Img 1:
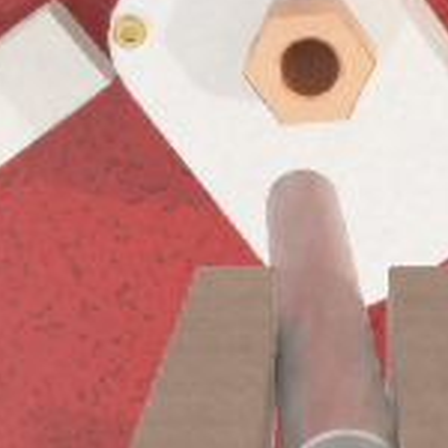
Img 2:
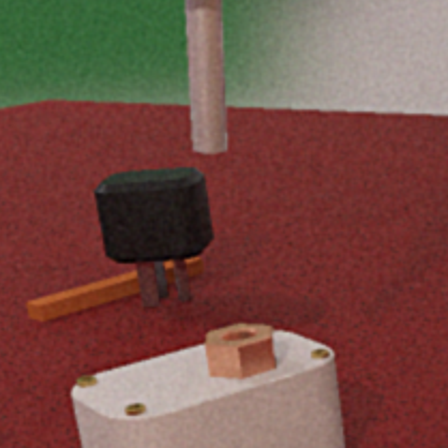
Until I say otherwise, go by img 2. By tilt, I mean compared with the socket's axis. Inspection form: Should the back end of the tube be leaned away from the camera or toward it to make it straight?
The back end should be leaned 5° away from the camera.
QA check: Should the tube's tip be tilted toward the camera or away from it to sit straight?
The tip should be tilted 5° toward the camera.
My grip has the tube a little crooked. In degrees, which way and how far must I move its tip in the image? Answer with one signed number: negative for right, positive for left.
-6°
